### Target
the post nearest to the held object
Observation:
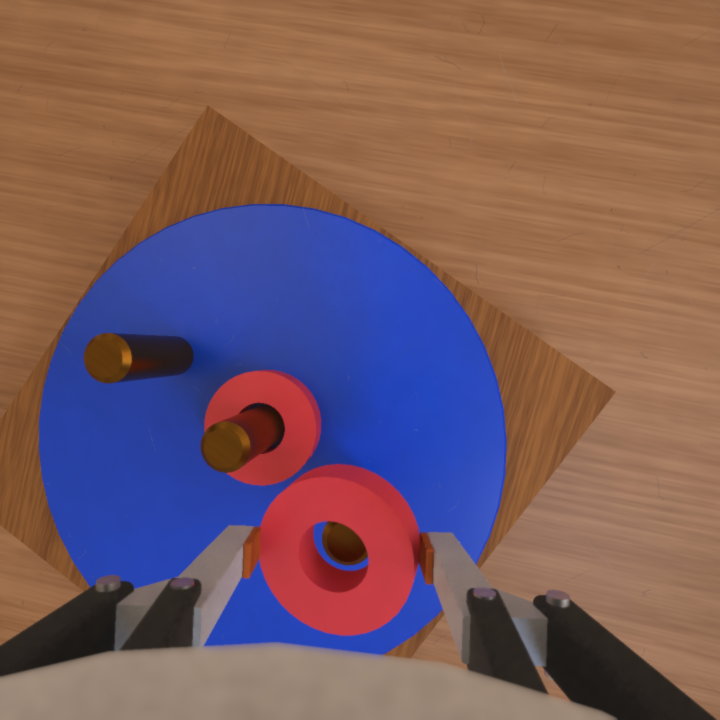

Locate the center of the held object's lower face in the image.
[345, 537]

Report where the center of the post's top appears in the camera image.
[347, 541]

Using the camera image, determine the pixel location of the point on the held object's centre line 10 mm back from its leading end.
[335, 553]

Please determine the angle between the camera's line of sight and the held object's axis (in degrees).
30.3

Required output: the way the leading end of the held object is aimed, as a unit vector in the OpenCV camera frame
[0.26, -0.10, 0.96]

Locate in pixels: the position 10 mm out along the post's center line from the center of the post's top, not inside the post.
[343, 554]

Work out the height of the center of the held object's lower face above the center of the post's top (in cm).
0.60

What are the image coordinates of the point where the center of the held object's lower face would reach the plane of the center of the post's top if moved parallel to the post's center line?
[347, 530]

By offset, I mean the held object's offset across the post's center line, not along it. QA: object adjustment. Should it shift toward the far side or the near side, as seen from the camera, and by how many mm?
Far side, 3.5 mm

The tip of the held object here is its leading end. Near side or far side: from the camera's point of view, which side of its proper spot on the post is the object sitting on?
Near side

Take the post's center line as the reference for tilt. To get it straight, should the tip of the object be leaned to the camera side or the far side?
Lean it 6.9° to the far side.

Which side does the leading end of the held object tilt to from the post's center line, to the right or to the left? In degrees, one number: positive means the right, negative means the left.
8.1

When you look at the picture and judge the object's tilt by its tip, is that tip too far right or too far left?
The tip is too far right.
